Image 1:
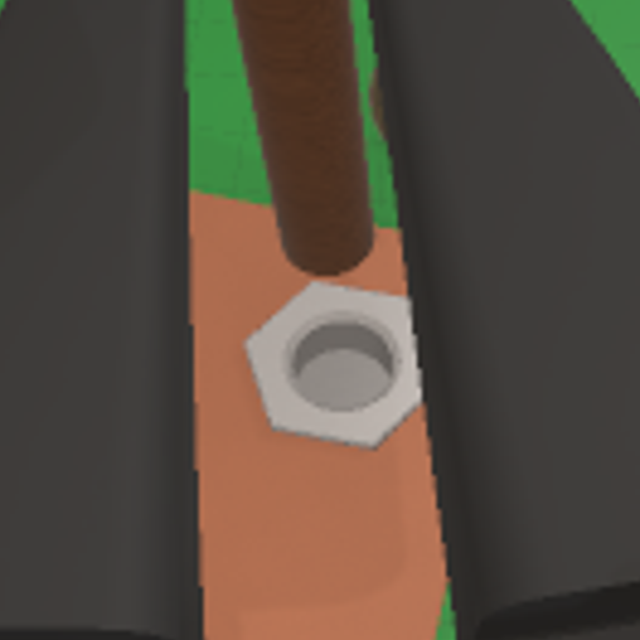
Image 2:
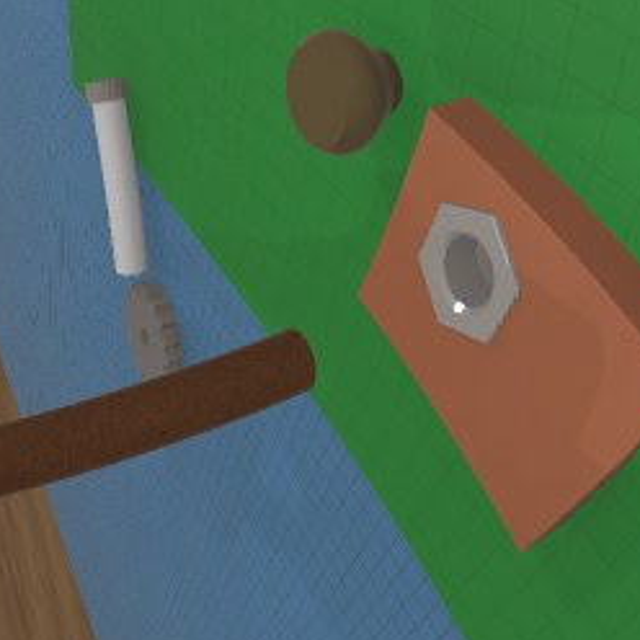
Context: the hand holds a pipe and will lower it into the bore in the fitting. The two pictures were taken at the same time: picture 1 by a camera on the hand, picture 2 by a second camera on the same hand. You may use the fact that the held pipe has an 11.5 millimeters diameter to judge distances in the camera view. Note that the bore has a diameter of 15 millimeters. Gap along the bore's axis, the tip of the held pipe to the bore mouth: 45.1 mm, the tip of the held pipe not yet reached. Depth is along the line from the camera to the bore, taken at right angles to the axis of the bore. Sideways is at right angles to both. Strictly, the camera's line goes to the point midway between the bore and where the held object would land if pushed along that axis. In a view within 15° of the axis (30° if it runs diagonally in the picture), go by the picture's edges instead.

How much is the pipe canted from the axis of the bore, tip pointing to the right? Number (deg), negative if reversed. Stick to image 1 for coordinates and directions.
3.1
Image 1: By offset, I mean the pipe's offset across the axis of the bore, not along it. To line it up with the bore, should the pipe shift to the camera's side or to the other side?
the other side
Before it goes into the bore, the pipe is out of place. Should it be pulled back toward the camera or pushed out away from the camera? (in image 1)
Pushed out
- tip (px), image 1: [327, 236]
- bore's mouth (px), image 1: [342, 360]
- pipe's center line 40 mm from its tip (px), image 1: [298, 46]
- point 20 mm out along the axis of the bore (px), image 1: [340, 303]
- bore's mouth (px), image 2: [464, 273]
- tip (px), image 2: [298, 359]
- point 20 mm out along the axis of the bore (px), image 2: [395, 303]
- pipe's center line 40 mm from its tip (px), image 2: [83, 437]
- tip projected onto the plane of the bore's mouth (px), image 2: [472, 286]
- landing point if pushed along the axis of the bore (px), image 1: [333, 378]
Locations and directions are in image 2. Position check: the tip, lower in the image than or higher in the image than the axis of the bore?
lower
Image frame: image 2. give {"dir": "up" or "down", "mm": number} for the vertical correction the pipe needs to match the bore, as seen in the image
{"dir": "up", "mm": 3.2}
